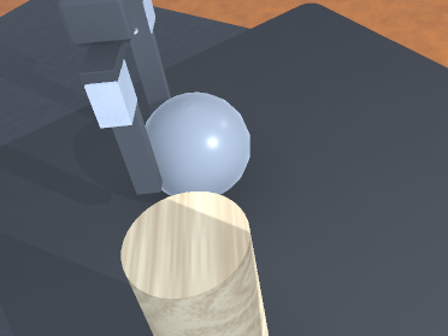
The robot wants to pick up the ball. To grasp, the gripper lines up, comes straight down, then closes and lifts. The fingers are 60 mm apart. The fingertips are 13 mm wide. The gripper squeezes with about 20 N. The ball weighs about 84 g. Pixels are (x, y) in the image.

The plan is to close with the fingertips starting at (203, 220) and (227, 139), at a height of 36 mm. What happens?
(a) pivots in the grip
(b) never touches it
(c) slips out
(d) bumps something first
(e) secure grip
d
